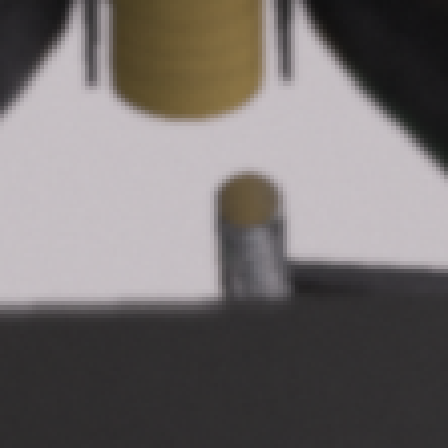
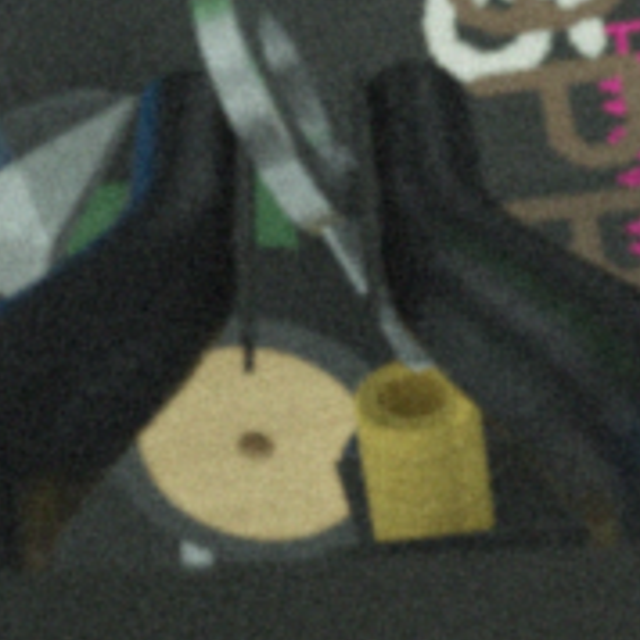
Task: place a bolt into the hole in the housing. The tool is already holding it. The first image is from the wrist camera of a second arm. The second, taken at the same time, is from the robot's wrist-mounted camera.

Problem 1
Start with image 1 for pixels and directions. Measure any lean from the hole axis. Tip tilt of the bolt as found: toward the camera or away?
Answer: As found, the tip is tilted 18° toward the camera.
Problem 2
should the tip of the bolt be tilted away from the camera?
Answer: yes
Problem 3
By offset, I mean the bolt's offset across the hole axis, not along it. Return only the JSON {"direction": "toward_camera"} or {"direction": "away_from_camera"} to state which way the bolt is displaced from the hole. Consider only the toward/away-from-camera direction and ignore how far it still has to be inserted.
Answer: {"direction": "toward_camera"}
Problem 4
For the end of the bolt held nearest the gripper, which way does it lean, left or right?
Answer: right
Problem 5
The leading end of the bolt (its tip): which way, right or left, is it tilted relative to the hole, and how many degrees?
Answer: Left, 2°
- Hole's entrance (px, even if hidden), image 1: (186, 82)
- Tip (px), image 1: (248, 198)
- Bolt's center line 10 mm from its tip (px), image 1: (253, 287)
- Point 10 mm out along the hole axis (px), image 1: (188, 208)
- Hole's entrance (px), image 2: (414, 393)
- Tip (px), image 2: (429, 349)
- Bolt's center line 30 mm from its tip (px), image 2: (257, 57)
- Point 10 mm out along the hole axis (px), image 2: (399, 298)
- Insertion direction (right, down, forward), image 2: [0.15, 0.89, 0.44]
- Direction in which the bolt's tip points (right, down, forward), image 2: [0.45, 0.79, 0.41]
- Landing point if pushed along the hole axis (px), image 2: (440, 422)
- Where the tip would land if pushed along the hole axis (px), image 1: (248, 100)
